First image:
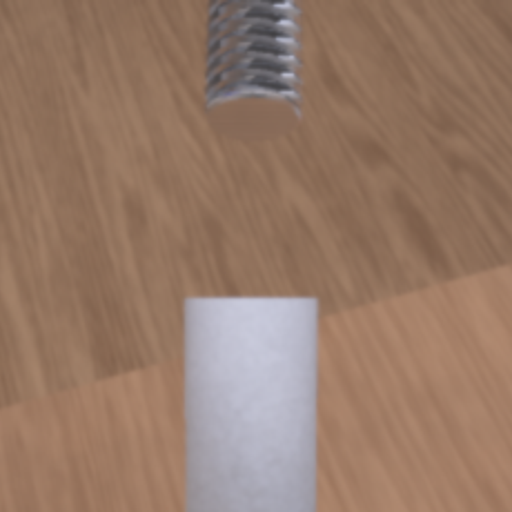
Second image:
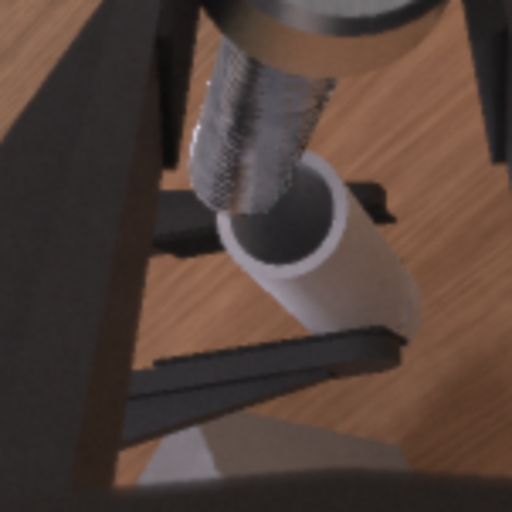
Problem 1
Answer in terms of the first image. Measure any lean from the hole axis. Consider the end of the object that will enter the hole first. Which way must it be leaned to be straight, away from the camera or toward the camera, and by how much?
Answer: Away from the camera, 20.0°

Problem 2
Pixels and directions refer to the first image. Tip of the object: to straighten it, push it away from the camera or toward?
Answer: Away
